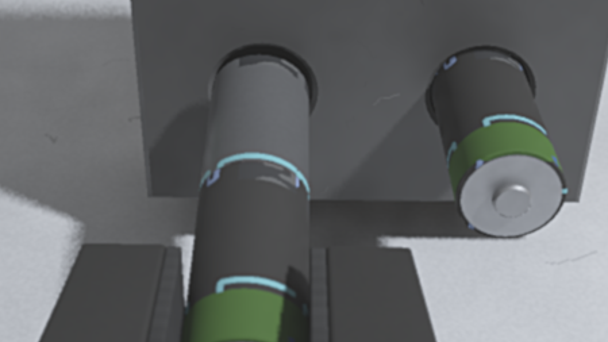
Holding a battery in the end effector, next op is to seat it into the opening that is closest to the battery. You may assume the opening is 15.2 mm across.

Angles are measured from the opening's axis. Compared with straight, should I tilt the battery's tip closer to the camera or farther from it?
Farther from the camera.
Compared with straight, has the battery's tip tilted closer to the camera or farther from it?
Closer to the camera.
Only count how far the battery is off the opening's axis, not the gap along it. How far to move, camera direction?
1.7 mm away from the camera.
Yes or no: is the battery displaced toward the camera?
Yes
